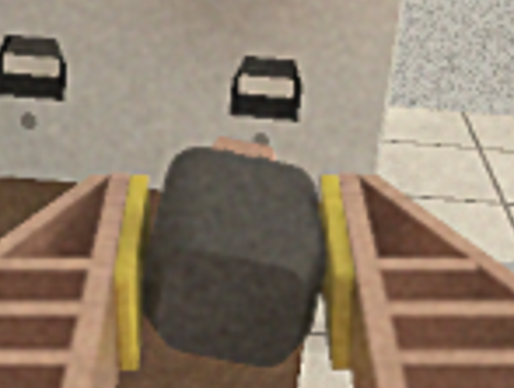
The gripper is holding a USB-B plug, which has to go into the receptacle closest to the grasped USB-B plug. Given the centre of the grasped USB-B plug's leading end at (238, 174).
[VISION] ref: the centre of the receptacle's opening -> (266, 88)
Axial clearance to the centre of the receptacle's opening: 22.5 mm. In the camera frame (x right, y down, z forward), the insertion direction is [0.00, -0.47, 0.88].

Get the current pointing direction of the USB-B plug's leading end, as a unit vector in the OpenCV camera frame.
[0.02, -0.34, 0.94]
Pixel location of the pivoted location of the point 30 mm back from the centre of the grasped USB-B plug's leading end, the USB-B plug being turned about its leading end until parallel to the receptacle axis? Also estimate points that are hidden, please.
(239, 326)
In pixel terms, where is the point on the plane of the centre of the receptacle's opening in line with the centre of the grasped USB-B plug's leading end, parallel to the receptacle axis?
(238, 95)
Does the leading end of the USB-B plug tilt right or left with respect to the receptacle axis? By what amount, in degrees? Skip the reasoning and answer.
right, 0.7°
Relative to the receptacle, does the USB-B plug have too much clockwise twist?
Yes.
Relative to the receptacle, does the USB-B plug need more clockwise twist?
No.
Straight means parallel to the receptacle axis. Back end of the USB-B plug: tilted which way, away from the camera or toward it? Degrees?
Toward the camera, 8.5°
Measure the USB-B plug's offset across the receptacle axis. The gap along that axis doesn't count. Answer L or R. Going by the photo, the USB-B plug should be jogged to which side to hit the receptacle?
R
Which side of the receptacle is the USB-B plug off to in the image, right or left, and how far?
Left, 3.4 mm
